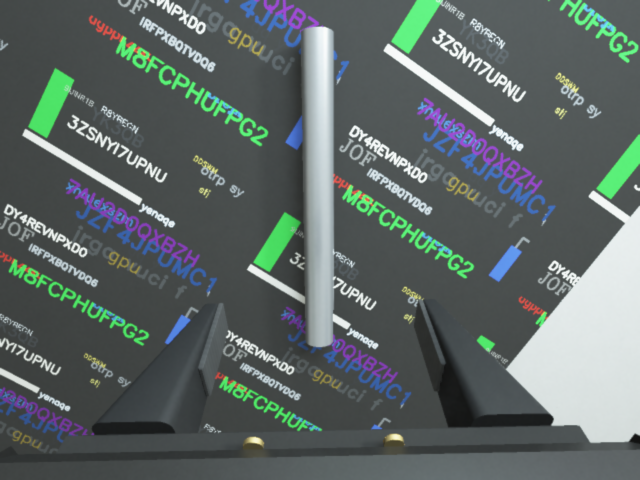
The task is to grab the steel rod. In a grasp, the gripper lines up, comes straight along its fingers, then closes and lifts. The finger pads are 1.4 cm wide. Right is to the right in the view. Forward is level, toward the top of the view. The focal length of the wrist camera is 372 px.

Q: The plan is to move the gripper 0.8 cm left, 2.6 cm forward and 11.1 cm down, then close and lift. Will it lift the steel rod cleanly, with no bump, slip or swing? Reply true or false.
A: true

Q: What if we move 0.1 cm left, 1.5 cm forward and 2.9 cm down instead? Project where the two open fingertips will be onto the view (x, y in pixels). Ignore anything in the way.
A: (237, 259) and (398, 256)

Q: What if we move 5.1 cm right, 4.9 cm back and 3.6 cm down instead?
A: (349, 377) and (492, 374)

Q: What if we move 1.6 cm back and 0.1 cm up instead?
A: (227, 355) and (414, 351)

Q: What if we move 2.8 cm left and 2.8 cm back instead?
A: (159, 382) and (341, 378)
